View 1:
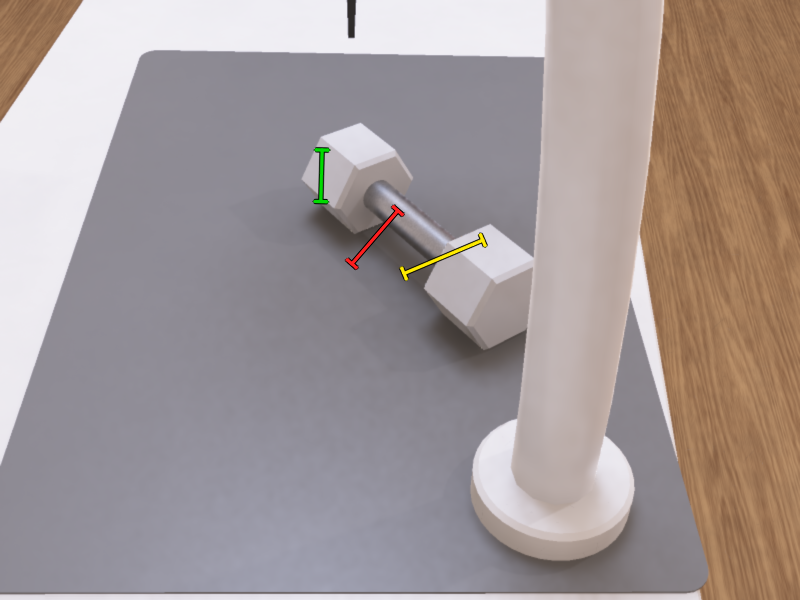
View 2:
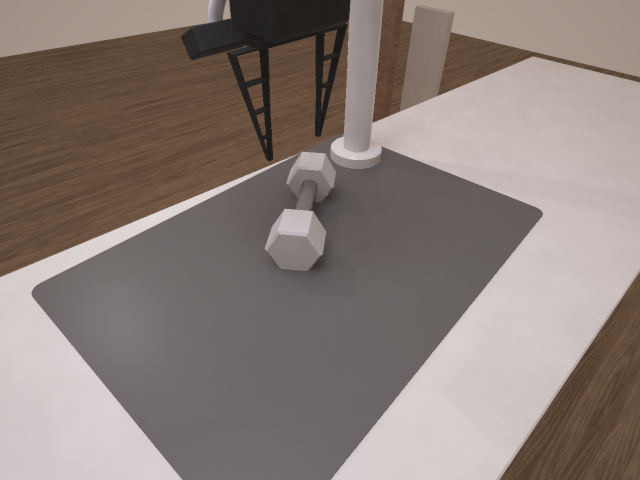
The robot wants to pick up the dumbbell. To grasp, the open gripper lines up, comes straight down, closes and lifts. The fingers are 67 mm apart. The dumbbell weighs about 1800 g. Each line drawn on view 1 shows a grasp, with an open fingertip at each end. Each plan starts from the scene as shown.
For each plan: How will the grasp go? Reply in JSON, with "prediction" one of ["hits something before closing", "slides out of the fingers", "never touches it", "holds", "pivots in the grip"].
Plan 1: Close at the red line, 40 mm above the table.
{"prediction": "hits something before closing"}
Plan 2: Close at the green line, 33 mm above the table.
{"prediction": "slides out of the fingers"}
